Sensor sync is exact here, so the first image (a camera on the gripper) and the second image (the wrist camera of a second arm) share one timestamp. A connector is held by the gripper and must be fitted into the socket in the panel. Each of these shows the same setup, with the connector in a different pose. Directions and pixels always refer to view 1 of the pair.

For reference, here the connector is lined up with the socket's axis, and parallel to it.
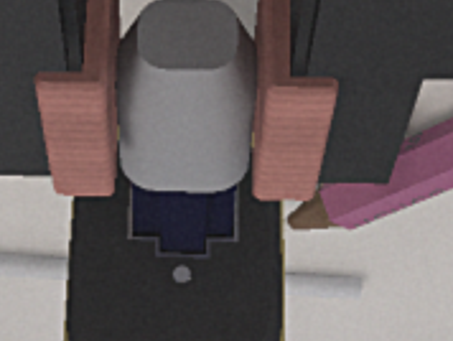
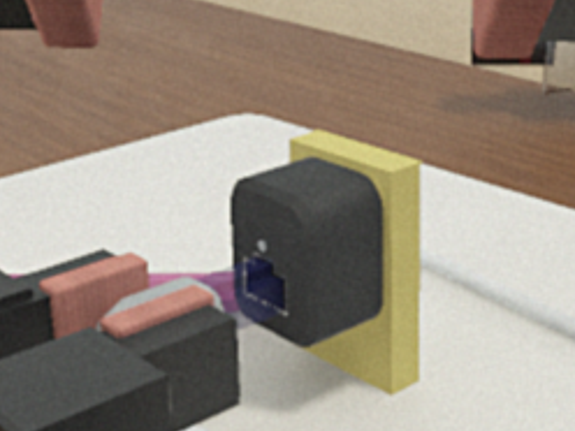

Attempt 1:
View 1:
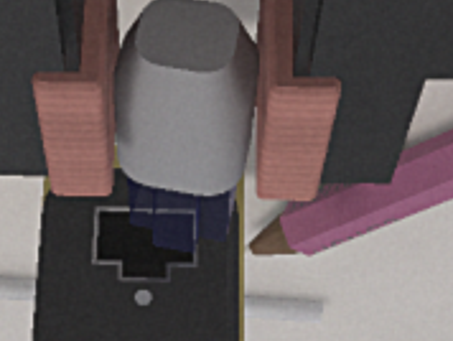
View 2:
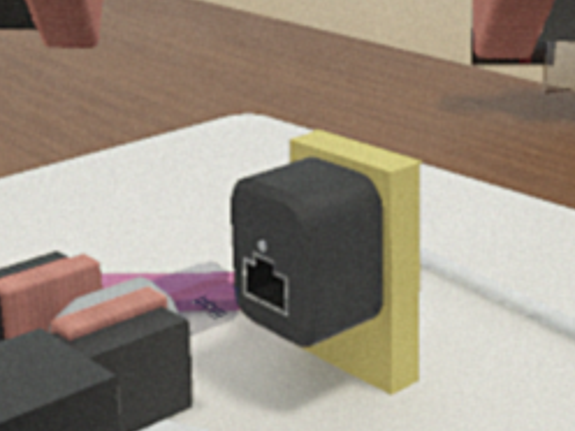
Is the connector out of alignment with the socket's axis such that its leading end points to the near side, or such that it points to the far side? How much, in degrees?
1.1 degrees to the far side
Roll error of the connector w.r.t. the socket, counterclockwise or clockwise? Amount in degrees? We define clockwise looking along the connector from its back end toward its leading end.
10.3 degrees clockwise
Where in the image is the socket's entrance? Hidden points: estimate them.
(145, 236)

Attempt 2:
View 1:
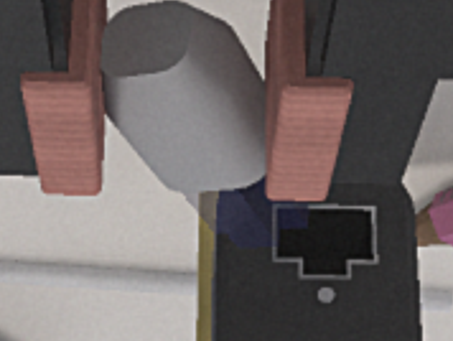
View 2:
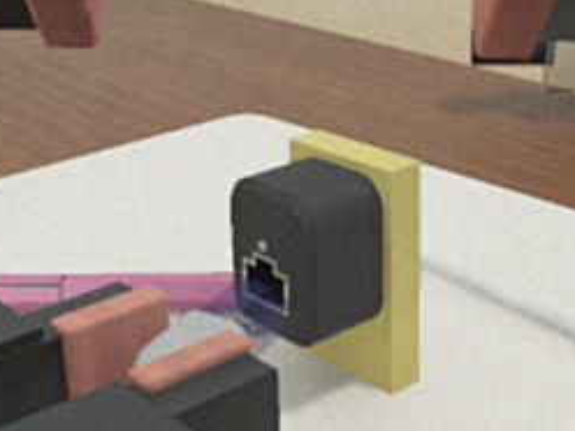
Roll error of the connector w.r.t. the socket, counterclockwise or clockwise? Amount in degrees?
5.7 degrees clockwise
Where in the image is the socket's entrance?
(324, 233)

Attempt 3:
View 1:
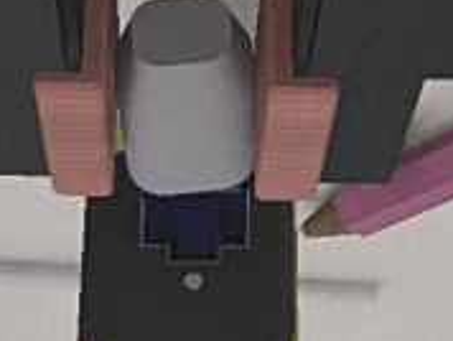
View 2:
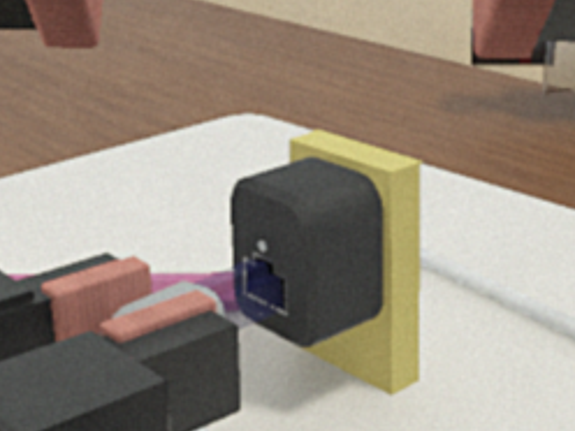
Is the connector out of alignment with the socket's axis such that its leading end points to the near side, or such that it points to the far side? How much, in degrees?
1.4 degrees to the near side
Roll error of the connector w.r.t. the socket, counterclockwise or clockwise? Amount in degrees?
6.6 degrees counterclockwise
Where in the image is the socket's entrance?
(194, 218)

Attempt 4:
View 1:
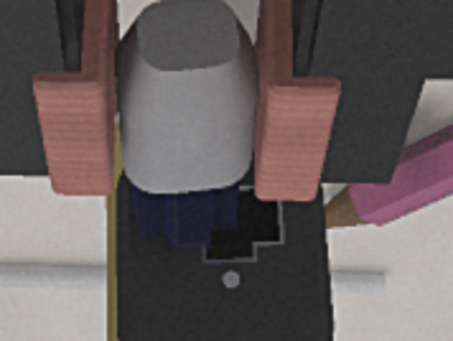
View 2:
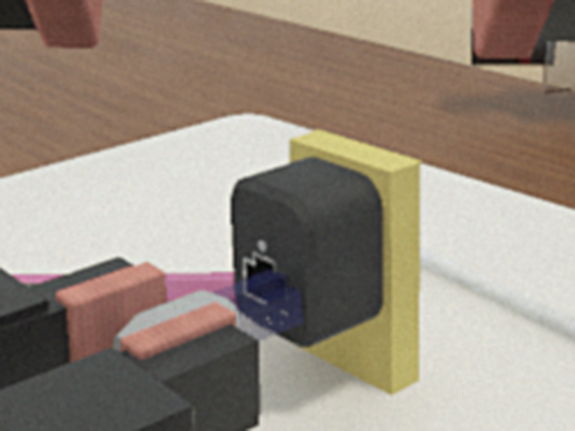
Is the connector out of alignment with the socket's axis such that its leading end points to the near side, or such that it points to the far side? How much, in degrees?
0.0 degrees
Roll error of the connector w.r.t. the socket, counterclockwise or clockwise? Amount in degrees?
6.0 degrees counterclockwise
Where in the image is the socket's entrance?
(227, 215)
